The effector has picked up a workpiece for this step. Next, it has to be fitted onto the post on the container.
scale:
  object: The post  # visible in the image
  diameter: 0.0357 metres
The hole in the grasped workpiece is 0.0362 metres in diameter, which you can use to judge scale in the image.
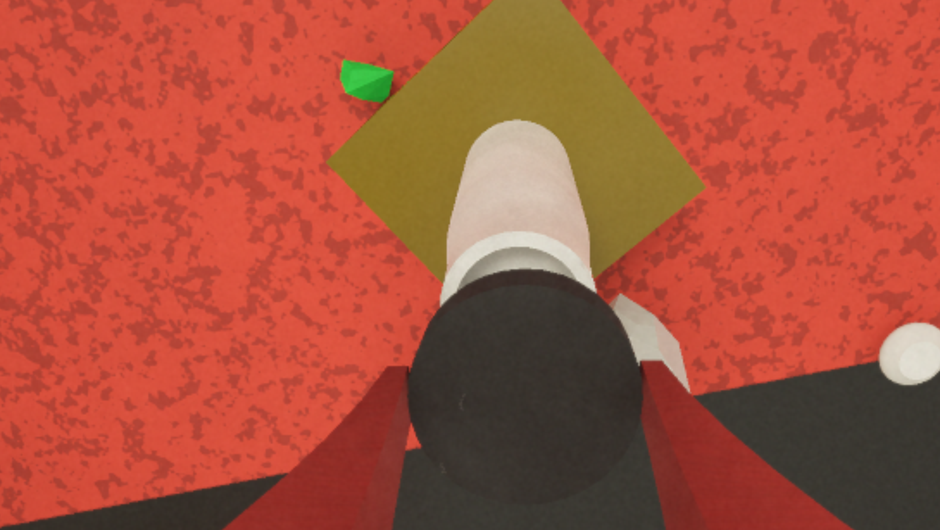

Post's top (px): (518, 309)
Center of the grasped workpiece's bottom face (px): (525, 375)
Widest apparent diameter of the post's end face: 151 px
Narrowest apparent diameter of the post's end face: 142 px
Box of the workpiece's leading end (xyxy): [416, 268, 634, 473]
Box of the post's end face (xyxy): [443, 235, 594, 377]
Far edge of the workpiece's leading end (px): (526, 473)
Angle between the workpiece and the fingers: 7°
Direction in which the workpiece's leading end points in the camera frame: [0.01, -0.34, 0.94]
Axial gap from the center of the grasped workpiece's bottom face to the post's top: 37.3 mm
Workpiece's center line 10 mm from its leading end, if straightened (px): (525, 399)
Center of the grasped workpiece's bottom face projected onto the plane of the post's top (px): (523, 305)
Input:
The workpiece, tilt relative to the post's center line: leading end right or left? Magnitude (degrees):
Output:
Right, 1°
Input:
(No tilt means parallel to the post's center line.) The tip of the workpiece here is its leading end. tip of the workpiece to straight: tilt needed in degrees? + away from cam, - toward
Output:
-5°
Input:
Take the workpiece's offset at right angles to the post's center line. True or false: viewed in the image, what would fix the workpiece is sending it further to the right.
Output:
False
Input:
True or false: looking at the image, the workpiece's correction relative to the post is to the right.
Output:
False
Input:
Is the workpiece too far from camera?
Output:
No
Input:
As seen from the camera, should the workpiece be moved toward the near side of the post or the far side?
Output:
far
